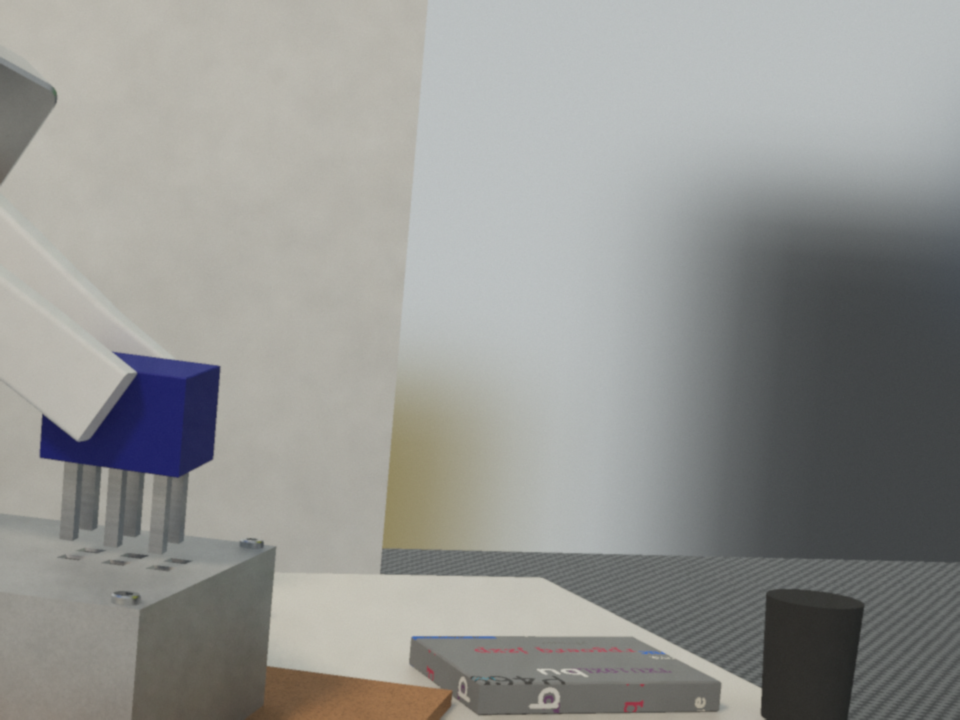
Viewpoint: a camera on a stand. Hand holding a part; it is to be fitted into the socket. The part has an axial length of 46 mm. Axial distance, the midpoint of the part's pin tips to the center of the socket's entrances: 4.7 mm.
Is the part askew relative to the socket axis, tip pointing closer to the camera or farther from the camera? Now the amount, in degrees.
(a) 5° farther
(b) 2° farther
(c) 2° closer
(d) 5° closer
a
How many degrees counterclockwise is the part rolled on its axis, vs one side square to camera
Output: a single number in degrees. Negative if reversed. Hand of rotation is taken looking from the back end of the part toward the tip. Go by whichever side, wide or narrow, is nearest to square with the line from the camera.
-22
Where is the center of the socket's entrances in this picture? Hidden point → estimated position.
(125, 559)
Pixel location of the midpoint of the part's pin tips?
(122, 540)
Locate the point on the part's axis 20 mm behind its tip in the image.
(127, 464)
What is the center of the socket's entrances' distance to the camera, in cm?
45.9 cm
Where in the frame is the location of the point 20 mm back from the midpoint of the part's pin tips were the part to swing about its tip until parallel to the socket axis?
(128, 462)
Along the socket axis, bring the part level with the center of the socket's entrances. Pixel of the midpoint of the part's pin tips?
(120, 558)
